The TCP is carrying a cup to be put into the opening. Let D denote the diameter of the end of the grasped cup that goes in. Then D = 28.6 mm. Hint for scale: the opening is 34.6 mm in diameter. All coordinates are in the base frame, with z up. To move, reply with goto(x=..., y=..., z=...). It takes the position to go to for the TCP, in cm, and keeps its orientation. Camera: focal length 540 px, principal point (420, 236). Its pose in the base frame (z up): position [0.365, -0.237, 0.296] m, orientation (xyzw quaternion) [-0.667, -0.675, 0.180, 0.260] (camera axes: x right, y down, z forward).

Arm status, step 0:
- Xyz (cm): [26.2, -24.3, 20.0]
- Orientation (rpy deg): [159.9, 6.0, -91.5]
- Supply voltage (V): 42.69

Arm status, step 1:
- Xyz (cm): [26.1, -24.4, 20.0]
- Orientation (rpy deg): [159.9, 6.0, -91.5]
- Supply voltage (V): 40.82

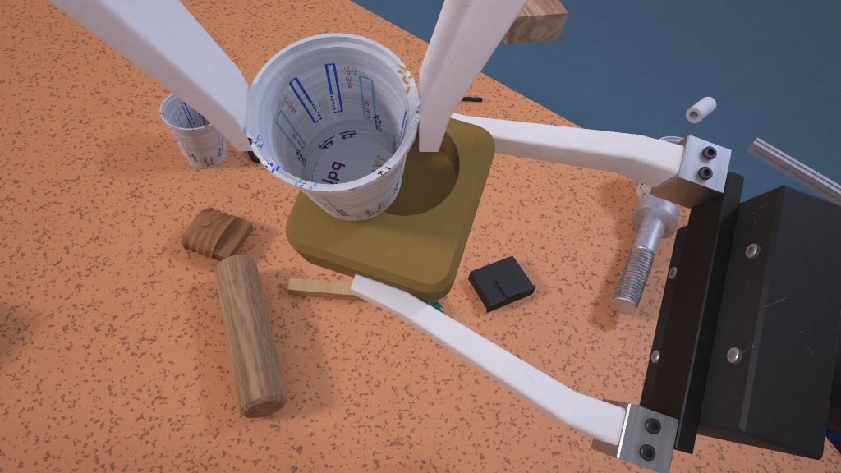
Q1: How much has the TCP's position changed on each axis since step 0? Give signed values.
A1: [-0.1, -0.1, 0.0]

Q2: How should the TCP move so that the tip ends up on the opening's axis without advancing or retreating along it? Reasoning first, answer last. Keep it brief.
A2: Now at [26.1, -24.4, 20.0]
Move by [-0.4, 1.5, 0.4]
x: 26.1 - 0.4 = 25.7
y: -24.4 + 1.5 = -22.9
z: 20.0 + 0.4 = 20.4
=> goto(x=25.7, y=-22.9, z=20.4)

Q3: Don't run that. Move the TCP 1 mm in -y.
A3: goto(x=26.1, y=-24.5, z=20.0)
